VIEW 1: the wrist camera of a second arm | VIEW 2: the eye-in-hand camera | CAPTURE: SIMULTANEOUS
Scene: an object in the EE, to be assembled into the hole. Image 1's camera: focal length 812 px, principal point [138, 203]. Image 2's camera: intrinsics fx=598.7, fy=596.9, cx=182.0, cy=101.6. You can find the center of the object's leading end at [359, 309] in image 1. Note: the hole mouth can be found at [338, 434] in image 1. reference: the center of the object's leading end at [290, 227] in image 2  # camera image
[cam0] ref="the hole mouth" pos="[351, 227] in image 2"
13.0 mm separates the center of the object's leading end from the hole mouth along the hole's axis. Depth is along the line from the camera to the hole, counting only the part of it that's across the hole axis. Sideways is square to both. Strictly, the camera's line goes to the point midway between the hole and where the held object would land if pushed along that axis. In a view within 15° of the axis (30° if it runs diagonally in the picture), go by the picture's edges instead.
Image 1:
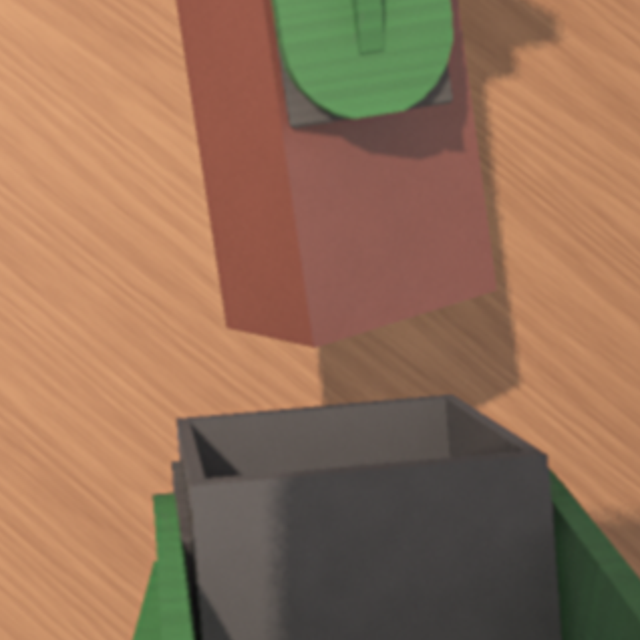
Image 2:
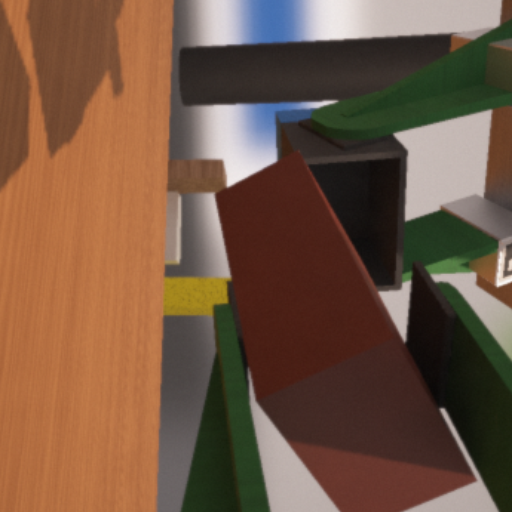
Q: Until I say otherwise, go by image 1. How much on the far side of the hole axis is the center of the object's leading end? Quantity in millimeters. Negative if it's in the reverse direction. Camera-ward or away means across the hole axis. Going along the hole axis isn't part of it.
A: 20.1
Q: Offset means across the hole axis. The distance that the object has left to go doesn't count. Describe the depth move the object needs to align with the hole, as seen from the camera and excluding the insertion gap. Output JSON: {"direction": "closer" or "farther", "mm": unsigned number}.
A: {"direction": "closer", "mm": 20.1}
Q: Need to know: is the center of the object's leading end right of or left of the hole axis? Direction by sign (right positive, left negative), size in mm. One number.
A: 4.2
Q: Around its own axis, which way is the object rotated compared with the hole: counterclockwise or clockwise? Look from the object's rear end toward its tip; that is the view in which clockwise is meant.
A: Counterclockwise
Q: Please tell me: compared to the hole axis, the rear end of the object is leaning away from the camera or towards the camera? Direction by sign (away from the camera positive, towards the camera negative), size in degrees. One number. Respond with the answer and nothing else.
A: -3
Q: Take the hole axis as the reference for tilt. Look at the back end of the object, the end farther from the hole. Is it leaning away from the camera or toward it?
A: Toward it
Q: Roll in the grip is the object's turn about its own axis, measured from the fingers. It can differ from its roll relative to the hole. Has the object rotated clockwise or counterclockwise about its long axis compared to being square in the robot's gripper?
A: Counterclockwise
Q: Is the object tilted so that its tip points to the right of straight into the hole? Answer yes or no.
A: yes
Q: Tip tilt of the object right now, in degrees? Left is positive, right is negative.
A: -4°
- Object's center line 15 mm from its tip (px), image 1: [346, 214]
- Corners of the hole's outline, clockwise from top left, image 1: [188, 420], [445, 398], [525, 450], [204, 479]
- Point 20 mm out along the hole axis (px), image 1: [326, 283]
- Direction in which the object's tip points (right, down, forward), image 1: [0.16, 0.99, 0.06]
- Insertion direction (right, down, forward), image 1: [0.08, 1.00, 0.02]
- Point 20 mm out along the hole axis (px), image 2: [376, 272]
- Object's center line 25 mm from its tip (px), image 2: [318, 301]
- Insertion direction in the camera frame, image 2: [-0.01, -0.32, 0.95]
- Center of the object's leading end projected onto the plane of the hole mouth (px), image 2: [280, 201]
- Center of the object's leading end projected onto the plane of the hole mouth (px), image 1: [366, 392]
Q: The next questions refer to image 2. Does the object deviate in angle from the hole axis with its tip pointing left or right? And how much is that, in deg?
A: 1° left
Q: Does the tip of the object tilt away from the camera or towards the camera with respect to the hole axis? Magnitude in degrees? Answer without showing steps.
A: 5° towards
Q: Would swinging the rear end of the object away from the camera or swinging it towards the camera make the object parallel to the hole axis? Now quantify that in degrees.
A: 5° towards
